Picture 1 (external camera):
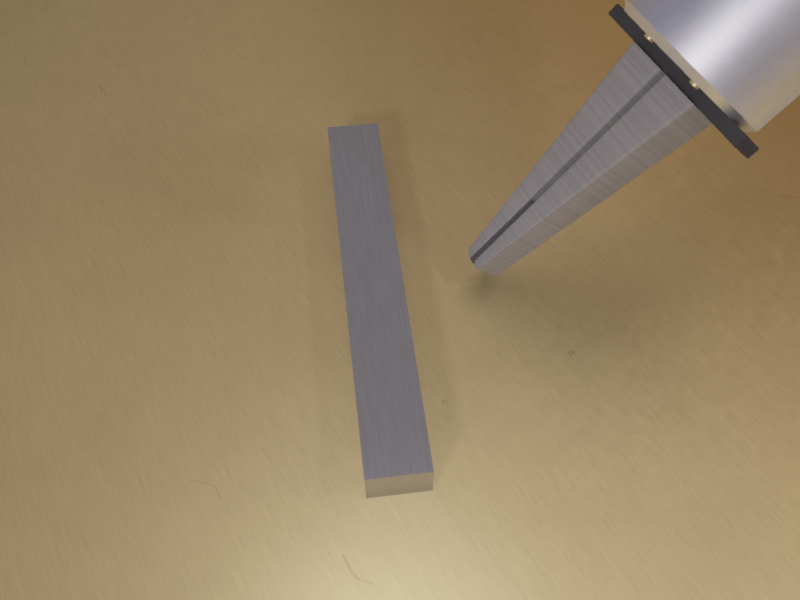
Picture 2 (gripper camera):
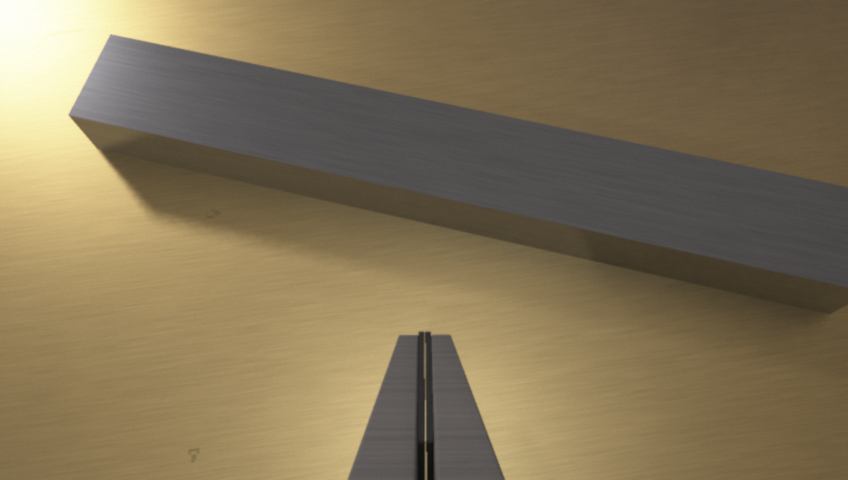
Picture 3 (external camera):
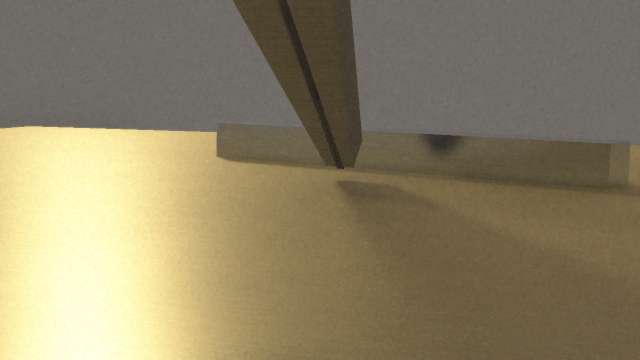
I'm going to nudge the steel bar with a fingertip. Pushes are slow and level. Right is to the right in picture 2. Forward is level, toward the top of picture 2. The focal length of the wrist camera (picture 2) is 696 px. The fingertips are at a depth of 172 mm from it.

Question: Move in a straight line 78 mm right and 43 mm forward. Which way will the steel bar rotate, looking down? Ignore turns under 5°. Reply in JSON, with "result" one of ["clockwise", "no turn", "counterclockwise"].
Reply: {"result": "counterclockwise"}

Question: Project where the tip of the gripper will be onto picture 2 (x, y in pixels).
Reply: [712, 204]

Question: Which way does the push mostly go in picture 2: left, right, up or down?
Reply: right

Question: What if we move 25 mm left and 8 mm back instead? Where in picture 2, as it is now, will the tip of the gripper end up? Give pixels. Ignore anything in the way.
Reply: [320, 390]

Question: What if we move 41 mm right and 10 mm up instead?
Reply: [599, 349]
